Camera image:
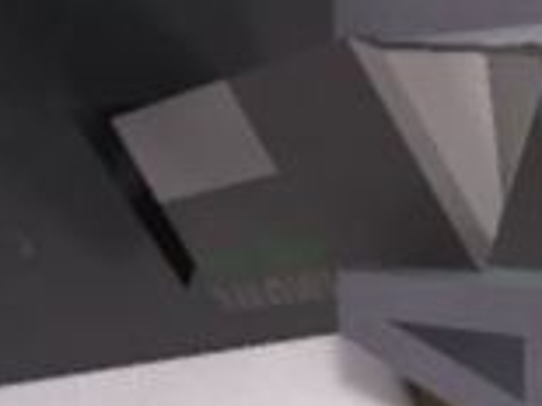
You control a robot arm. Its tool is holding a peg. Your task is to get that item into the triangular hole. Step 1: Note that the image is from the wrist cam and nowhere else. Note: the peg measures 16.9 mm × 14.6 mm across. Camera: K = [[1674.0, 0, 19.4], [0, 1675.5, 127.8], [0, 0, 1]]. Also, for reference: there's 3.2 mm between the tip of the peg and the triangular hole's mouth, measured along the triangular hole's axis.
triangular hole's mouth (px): [175, 164]
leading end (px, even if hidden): [204, 185]
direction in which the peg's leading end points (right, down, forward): [-0.45, 0.17, 0.87]
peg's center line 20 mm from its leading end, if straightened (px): [342, 192]
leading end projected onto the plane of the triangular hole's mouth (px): [186, 184]

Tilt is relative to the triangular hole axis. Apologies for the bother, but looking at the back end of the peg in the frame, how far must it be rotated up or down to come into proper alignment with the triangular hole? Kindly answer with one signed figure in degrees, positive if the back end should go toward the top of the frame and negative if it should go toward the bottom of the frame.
-10°

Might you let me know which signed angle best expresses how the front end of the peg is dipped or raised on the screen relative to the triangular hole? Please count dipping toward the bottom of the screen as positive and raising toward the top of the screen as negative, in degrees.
+10°

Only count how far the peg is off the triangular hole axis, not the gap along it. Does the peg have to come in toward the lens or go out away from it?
in

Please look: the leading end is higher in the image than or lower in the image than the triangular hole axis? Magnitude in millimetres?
1.6 mm lower

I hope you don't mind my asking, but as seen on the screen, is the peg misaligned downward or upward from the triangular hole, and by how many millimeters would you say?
Downward, 1.6 mm

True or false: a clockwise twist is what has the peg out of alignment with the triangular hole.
True

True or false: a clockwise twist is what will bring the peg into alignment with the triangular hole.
False

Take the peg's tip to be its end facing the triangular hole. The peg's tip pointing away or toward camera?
toward

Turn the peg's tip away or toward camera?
away
